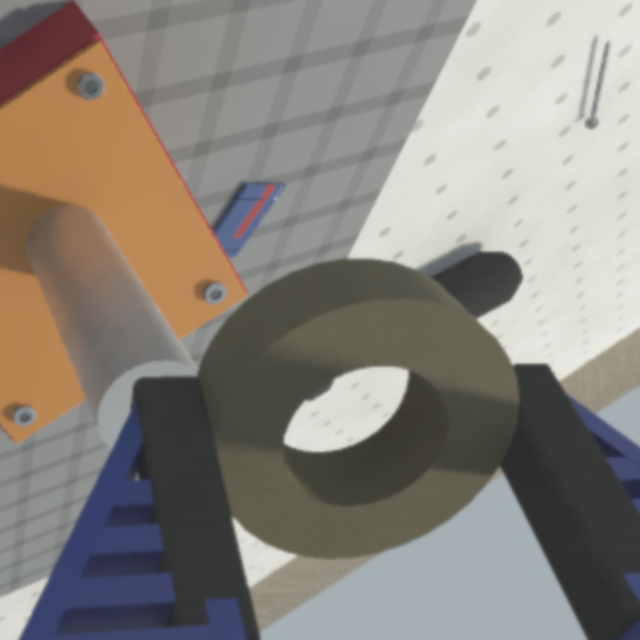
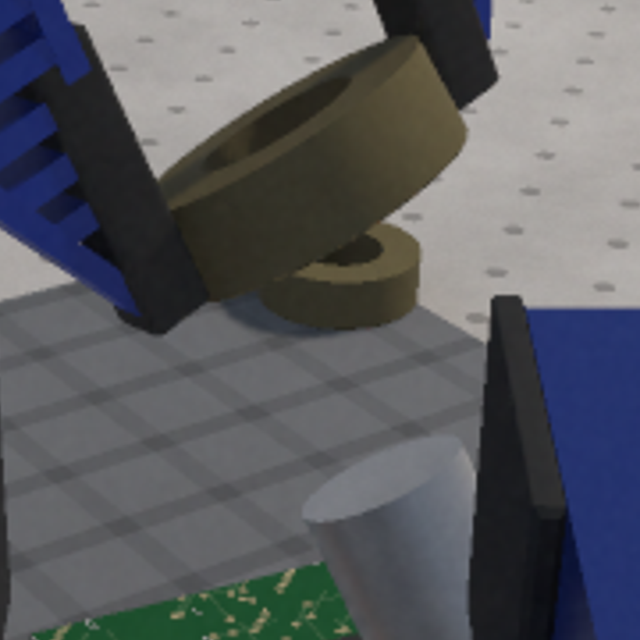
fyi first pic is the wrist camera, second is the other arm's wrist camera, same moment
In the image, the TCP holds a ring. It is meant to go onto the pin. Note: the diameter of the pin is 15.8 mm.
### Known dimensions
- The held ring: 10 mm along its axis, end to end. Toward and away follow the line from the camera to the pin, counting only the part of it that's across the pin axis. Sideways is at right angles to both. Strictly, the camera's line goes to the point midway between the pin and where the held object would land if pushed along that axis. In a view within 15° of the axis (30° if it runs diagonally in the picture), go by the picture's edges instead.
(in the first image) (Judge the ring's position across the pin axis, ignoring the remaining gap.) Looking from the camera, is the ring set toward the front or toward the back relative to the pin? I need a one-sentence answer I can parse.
It is set toward the front.
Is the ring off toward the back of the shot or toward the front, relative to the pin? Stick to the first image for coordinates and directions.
Toward the front
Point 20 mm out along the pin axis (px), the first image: (203,505)
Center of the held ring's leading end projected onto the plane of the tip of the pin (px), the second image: (414,403)
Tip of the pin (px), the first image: (155,412)
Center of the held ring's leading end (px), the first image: (332,388)
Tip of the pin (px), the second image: (381,477)
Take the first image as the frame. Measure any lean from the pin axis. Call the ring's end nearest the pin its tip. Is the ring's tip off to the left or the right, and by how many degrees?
The right, 6°
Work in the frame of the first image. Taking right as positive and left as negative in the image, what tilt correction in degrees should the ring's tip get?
-6°
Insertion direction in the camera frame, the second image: [0.43, 0.86, 0.29]
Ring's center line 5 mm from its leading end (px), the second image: (300,168)
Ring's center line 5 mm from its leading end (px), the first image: (348,413)
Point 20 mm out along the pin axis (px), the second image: (288,279)
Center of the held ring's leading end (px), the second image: (327,213)
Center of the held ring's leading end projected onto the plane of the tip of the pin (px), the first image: (260,307)
